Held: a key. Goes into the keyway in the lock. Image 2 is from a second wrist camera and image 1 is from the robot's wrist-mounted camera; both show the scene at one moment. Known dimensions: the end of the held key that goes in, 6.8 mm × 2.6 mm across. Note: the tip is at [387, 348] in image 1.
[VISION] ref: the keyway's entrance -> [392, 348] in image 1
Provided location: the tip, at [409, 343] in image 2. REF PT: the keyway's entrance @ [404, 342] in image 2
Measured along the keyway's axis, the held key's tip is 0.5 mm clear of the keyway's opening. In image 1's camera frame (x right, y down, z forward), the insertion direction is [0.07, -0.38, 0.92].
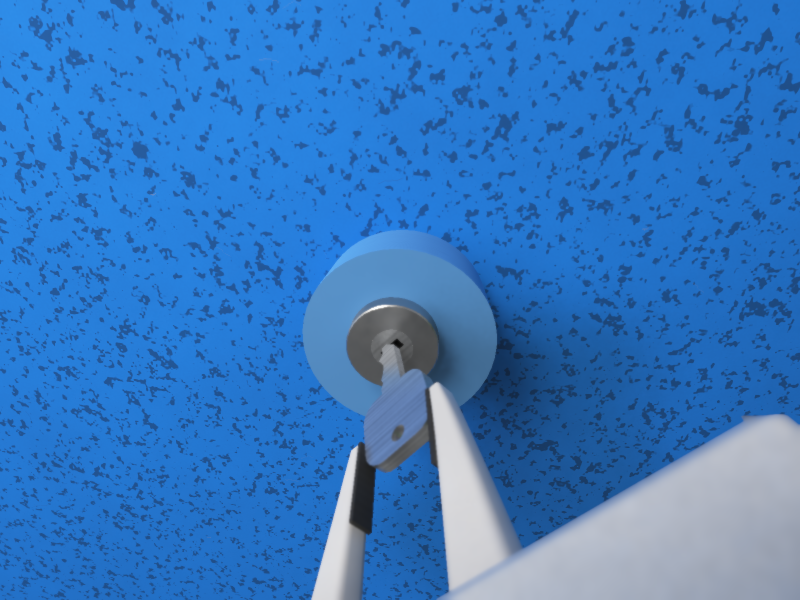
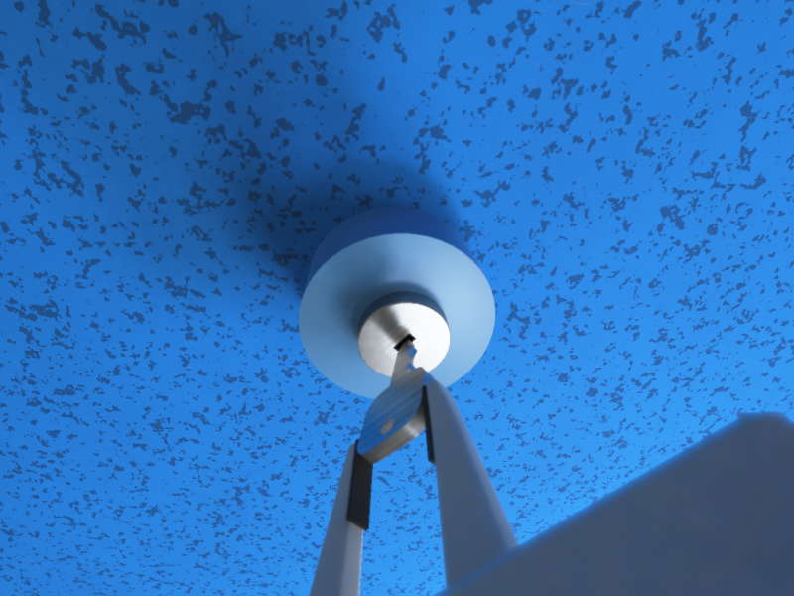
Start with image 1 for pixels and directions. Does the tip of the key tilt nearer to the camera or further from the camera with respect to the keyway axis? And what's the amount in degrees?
1.8° nearer
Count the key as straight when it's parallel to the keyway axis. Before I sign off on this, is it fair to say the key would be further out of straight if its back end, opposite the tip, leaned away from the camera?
Yes
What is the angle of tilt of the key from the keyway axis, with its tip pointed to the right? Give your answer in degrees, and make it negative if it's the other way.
-11.7
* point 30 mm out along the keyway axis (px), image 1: [380, 409]
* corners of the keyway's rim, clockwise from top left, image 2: [392, 347], [409, 332], [416, 338], [399, 352]
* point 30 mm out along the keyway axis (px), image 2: [415, 415]
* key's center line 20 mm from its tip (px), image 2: [401, 384]
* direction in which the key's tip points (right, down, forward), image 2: [0.12, -0.44, 0.89]
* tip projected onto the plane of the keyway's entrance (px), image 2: [409, 343]
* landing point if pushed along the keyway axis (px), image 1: [387, 348]
